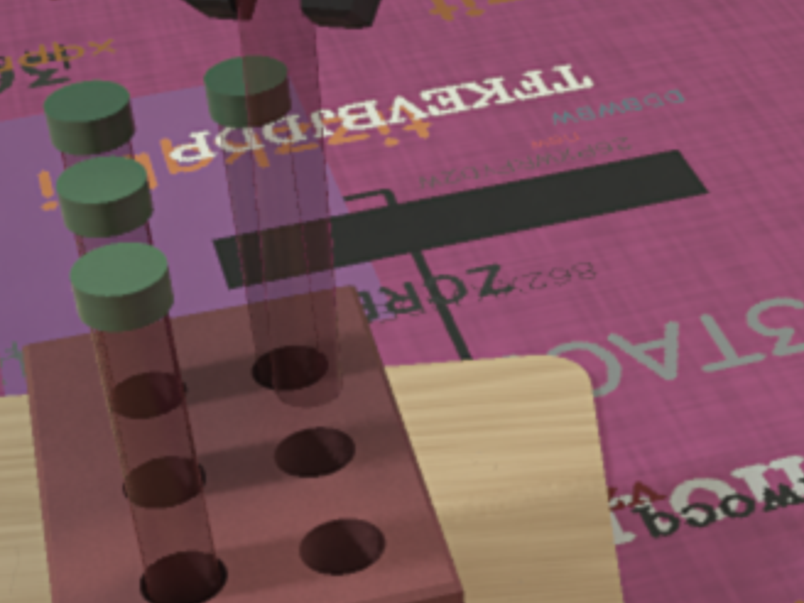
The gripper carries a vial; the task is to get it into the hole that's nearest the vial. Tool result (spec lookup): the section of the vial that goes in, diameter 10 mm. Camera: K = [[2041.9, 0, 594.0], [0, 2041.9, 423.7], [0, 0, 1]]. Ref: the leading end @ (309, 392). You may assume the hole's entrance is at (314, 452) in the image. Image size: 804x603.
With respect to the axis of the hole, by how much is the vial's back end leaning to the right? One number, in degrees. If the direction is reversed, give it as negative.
+3

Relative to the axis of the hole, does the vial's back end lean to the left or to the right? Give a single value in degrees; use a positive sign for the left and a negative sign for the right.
-3

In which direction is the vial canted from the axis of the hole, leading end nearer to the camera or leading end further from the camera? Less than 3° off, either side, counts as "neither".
nearer

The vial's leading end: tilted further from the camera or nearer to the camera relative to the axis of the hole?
nearer

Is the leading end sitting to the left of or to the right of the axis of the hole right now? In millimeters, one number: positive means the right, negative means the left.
+0.4

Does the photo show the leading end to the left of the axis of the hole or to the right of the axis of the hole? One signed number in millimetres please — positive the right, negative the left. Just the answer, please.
+0.4

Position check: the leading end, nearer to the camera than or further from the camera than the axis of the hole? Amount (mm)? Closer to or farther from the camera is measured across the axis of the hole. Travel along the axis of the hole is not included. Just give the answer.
nearer, 0.8 mm

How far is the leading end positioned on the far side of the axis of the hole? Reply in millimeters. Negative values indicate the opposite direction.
-0.8

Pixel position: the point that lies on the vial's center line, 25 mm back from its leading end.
(295, 236)

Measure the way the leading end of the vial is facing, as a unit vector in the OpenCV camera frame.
[0.01, 0.87, 0.50]

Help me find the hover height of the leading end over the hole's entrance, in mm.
11.8 mm

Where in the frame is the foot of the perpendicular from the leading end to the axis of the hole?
(305, 389)

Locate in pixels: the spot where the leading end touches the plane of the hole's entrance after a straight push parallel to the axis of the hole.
(318, 455)
